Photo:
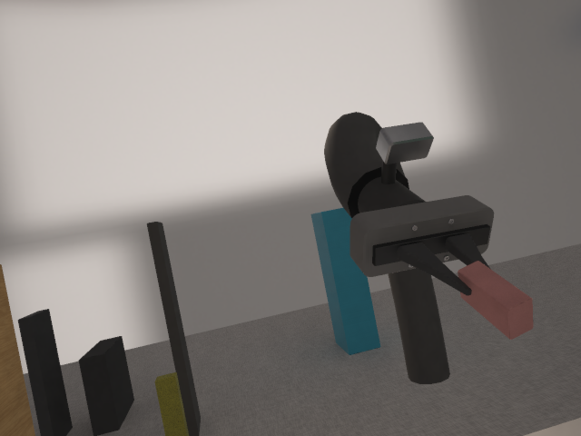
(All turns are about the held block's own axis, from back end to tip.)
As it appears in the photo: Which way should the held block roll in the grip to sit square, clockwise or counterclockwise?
Clockwise
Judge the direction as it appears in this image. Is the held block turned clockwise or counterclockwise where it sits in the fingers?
Counterclockwise
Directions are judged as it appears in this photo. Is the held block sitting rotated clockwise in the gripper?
No
